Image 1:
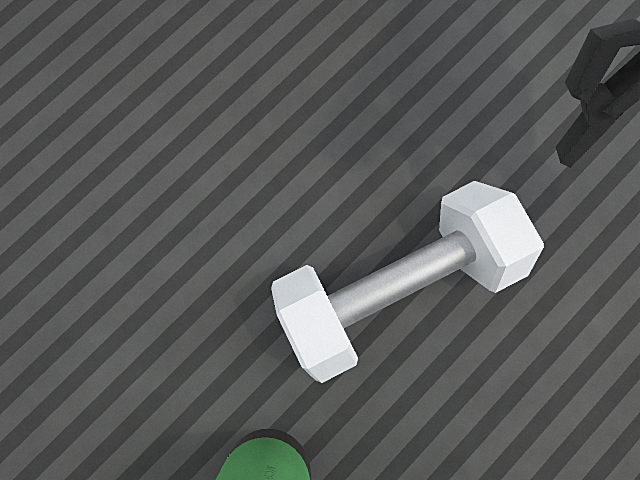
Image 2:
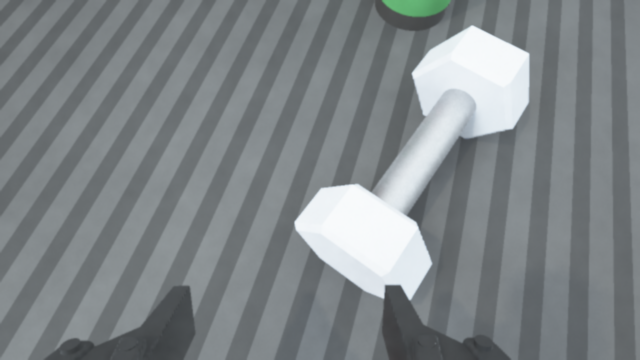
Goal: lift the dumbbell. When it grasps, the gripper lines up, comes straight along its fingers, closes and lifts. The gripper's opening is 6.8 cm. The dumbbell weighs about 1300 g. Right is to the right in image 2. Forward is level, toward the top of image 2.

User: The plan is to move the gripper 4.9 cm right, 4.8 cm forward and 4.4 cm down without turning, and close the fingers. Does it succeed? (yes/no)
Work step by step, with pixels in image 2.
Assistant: Open fingertips: [326, 219] and [455, 218]
Their height above the table: 4.8 cm
Way in: a finger hits the dumbbell at [326, 236].
Answer: no
